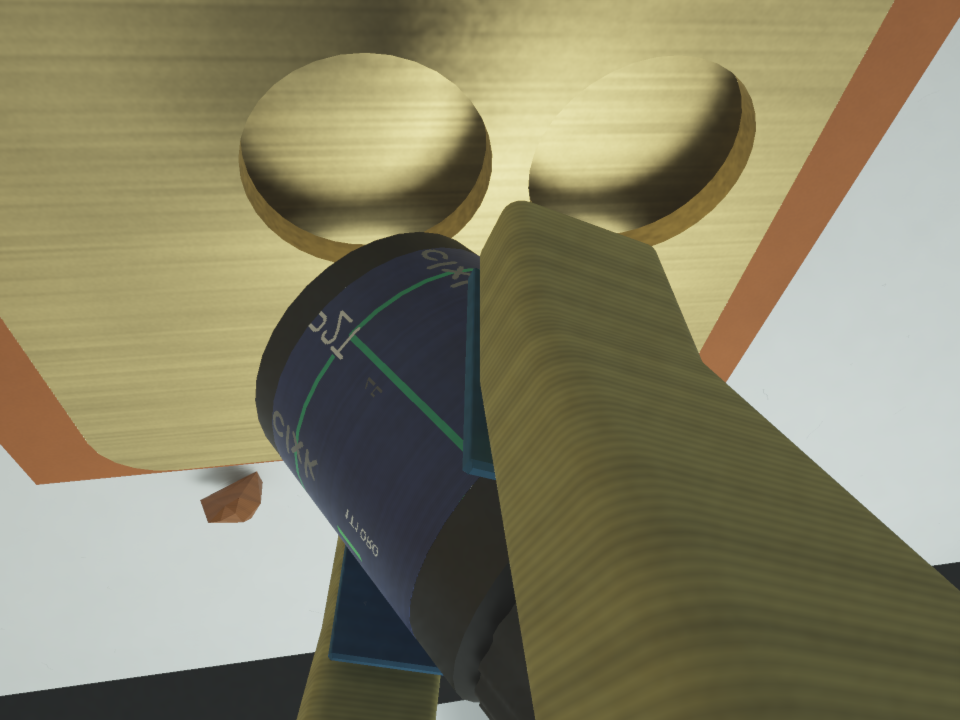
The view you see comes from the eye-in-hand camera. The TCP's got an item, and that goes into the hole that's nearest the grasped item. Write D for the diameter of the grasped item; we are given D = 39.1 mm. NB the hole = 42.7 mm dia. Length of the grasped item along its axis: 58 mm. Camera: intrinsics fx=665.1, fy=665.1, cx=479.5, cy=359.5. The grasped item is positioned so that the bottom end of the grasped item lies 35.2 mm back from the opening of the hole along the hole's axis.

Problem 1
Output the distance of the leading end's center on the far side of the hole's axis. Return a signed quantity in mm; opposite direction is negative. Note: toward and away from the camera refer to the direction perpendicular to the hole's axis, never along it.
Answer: 5

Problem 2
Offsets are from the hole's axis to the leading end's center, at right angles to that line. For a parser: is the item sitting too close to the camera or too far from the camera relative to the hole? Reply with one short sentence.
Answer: It is too far from the camera.

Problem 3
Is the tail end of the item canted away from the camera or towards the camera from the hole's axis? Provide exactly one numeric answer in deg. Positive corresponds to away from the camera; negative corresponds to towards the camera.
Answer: -10

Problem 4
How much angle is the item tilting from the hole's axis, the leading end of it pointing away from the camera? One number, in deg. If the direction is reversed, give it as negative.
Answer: 10

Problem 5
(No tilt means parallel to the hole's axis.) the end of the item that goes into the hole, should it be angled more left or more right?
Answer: right

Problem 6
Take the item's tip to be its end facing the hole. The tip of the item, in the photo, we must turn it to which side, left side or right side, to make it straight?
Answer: right
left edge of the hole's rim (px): (242,183)
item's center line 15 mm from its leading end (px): (440,410)
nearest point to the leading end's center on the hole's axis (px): (387,328)
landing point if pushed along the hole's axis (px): (363,197)
